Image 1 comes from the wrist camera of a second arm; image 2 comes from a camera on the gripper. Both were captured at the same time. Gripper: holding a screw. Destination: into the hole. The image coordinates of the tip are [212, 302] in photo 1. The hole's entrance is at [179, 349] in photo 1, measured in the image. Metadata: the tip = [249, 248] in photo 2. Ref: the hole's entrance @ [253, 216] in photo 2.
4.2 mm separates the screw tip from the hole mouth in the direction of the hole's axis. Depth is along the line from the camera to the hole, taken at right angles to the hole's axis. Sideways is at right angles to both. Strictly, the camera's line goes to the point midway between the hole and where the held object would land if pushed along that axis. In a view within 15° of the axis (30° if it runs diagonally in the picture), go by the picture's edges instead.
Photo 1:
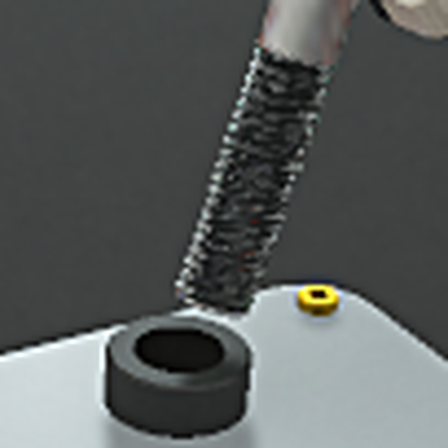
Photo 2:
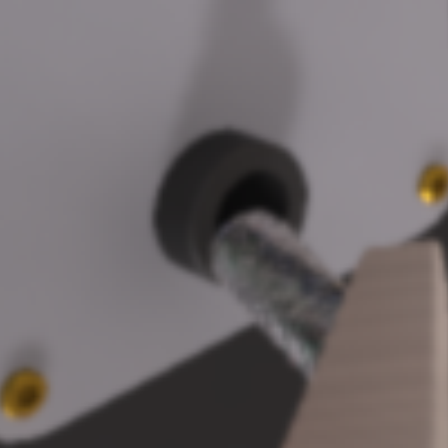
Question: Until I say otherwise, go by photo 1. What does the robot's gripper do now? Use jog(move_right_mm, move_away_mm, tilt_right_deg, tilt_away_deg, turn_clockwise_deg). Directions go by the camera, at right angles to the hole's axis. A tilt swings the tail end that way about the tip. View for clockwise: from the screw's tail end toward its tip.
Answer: jog(-3.0, -2.6, -13, -11, 0)
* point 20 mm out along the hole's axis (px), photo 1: [192, 169]
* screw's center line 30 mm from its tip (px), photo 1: [310, 12]
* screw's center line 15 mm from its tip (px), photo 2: [314, 318]
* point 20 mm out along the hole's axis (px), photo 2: [394, 274]
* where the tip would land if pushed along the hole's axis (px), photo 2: [221, 236]
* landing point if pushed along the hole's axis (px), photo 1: [209, 338]
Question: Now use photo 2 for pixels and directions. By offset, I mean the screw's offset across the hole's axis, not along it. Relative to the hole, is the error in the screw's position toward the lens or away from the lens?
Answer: Toward the lens
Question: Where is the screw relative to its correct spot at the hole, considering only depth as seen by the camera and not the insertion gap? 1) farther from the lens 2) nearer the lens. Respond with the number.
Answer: 2
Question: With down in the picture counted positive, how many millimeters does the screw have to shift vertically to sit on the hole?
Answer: -3.0 mm
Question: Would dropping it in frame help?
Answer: No
